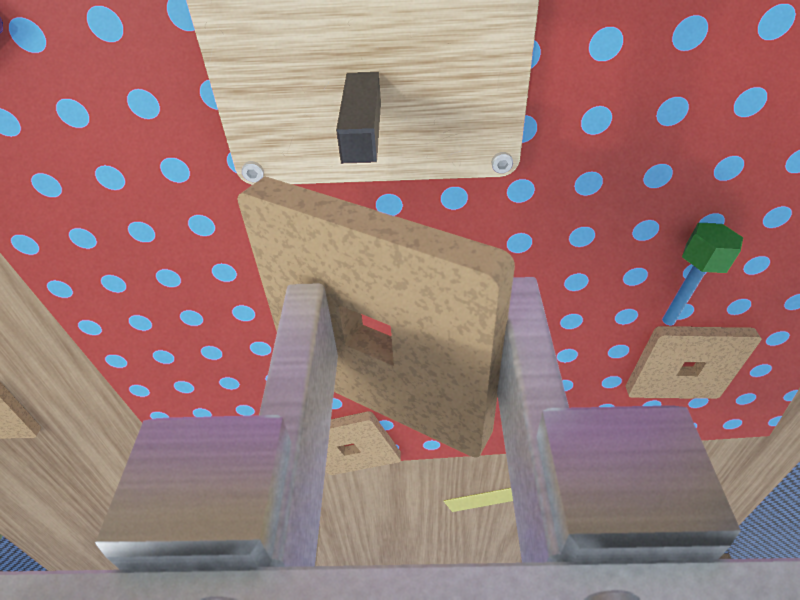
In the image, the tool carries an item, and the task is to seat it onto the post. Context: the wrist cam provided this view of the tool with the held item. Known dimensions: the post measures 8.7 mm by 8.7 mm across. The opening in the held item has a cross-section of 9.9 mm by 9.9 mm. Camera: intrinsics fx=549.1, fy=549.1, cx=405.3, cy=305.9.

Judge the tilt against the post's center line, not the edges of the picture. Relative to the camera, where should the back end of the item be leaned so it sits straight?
Toward the camera
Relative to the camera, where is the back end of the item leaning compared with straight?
Away from the camera
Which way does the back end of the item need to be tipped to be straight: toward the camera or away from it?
The back end needs to be tipped toward the camera.
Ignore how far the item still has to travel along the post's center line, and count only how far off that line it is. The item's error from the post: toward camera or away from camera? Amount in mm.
Away from camera, 2 mm.
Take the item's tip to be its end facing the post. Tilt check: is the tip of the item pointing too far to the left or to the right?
right
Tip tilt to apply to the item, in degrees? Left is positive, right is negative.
+30°
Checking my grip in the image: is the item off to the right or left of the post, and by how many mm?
Right, 8 mm
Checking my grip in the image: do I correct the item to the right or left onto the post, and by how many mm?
Left, 8 mm
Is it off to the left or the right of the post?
right
